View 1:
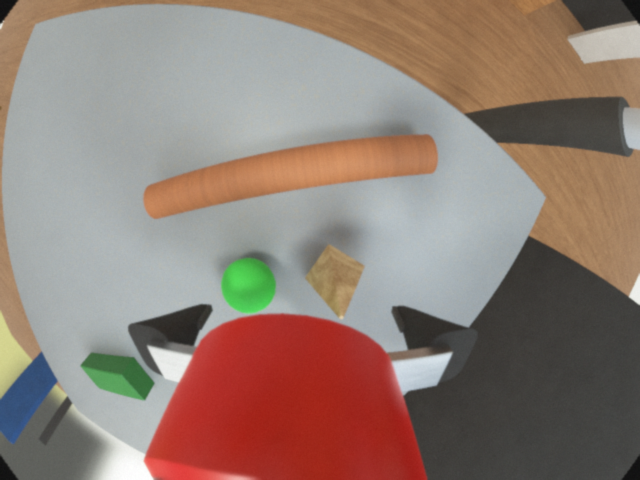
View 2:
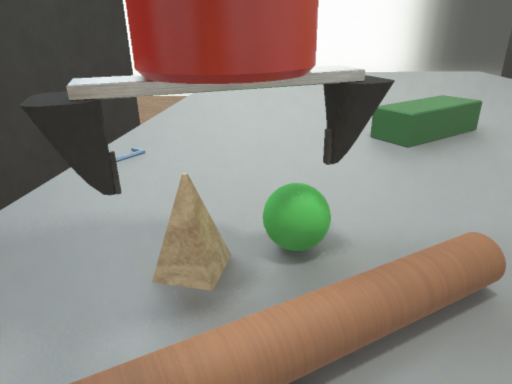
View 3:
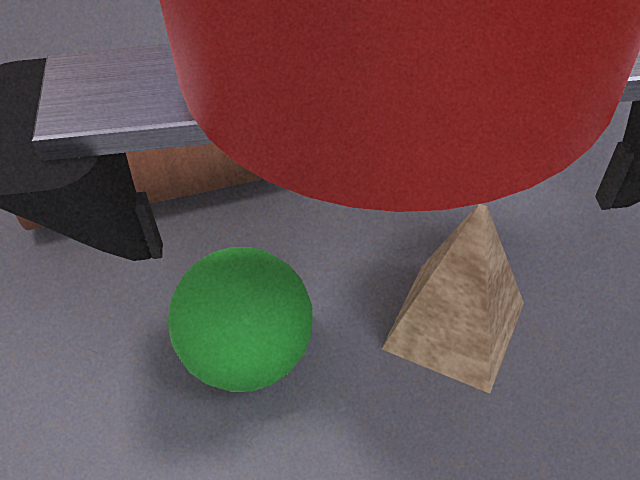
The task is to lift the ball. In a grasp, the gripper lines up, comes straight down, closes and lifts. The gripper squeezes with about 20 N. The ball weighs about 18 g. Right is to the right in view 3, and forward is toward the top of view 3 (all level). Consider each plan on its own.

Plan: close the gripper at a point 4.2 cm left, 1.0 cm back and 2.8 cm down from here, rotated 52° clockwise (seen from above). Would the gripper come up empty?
No.

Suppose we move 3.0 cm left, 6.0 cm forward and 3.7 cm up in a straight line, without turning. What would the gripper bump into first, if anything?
Nothing

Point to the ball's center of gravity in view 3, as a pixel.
(241, 318)

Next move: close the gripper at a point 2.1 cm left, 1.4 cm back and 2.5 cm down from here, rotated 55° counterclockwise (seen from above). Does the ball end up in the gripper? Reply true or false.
false

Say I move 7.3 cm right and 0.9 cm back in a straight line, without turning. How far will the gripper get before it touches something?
All the way

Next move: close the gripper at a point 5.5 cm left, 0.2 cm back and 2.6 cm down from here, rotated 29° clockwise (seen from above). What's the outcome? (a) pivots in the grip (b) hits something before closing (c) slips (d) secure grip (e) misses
d

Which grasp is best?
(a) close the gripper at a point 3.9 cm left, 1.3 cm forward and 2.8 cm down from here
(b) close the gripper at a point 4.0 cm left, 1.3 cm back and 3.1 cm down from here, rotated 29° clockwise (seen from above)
(b)

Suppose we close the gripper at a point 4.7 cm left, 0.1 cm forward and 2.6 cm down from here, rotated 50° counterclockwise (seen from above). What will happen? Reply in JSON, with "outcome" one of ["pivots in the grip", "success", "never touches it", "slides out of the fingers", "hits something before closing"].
{"outcome": "slides out of the fingers"}

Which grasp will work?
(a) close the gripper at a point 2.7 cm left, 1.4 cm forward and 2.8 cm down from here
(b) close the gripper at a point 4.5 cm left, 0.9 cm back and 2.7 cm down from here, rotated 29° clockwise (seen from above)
(b)
